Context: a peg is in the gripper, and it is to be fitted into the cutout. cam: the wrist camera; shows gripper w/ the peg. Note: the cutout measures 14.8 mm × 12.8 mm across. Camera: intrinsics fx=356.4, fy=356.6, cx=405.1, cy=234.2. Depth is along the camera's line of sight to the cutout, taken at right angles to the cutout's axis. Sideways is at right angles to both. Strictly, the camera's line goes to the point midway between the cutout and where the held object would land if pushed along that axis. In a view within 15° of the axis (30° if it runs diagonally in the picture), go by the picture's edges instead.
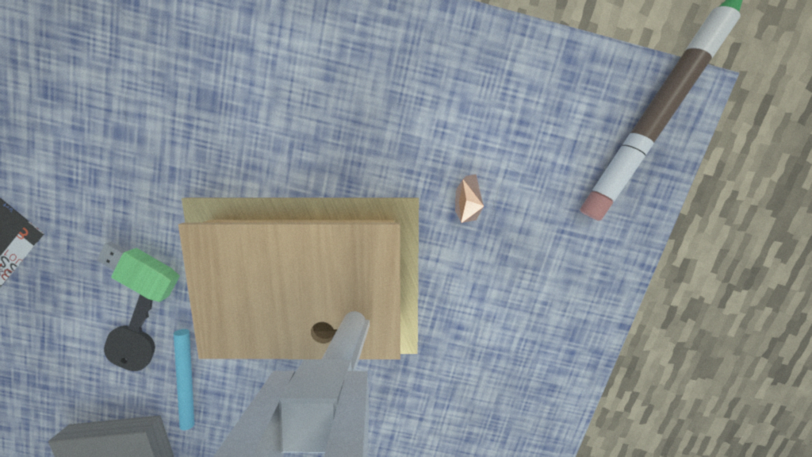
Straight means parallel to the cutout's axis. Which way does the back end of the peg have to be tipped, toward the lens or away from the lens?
Away from the lens
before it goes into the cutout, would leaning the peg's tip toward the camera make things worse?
no
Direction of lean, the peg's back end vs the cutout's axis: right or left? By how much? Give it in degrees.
3 degrees left
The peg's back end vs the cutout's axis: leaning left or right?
Left
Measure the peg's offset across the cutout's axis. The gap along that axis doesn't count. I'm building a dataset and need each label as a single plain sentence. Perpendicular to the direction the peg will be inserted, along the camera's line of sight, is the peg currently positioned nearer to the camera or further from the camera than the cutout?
It is positioned nearer to the camera.
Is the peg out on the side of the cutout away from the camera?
No
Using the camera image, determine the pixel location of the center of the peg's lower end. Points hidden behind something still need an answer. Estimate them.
(354, 322)
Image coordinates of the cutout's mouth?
(322, 332)
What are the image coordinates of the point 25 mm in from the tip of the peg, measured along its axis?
(345, 341)
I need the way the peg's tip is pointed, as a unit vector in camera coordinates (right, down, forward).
[0.01, -0.11, 0.99]
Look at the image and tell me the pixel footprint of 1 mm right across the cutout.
1.9
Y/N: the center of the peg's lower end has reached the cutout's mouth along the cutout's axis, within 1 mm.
Yes
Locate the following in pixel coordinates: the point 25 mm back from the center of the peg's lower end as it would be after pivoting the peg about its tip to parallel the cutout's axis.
(346, 348)
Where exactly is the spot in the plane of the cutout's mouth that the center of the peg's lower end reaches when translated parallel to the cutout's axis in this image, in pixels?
(354, 321)
